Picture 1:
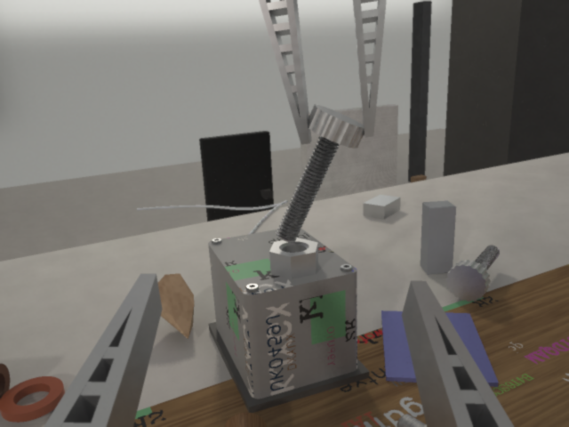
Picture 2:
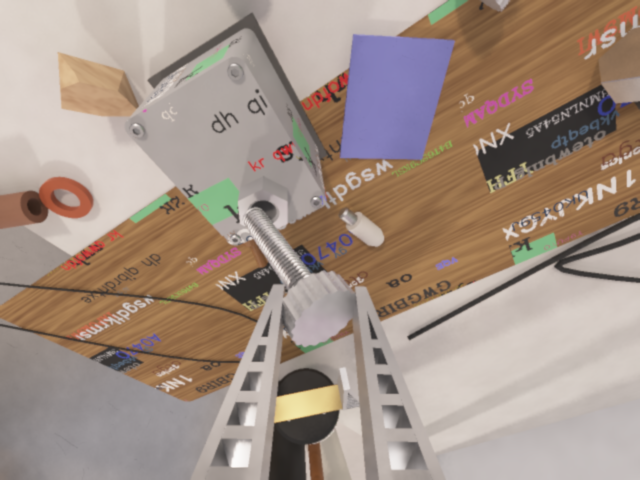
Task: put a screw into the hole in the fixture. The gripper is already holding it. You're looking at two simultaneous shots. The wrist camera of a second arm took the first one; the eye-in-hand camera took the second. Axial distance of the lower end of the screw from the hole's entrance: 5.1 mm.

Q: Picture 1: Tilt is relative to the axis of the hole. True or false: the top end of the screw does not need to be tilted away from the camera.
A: False

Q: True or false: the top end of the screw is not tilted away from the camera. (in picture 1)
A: True

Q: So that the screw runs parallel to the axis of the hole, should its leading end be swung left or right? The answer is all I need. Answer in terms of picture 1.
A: right

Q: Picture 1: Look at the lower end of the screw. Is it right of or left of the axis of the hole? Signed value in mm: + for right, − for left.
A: -4.5

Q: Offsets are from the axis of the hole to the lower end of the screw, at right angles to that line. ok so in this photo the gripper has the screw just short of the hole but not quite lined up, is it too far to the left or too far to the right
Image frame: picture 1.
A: too far to the left
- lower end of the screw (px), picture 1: [285, 237]
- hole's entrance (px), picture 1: [294, 246]
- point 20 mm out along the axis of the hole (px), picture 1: [292, 211]
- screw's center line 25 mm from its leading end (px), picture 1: [303, 197]
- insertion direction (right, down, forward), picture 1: [0.05, 0.95, 0.30]
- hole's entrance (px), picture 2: [263, 212]
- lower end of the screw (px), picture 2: [253, 217]
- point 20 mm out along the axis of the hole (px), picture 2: [261, 237]
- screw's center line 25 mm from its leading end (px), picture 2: [274, 246]
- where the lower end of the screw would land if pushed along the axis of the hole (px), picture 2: [254, 211]
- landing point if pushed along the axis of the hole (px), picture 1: [285, 245]

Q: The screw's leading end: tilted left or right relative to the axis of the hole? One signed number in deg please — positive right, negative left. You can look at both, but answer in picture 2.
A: -25

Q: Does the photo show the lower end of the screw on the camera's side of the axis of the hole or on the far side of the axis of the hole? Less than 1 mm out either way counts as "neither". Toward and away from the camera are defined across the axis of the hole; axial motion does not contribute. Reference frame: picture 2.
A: neither

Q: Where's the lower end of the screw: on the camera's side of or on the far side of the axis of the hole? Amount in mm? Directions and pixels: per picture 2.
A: 0.5 mm to the camera's side
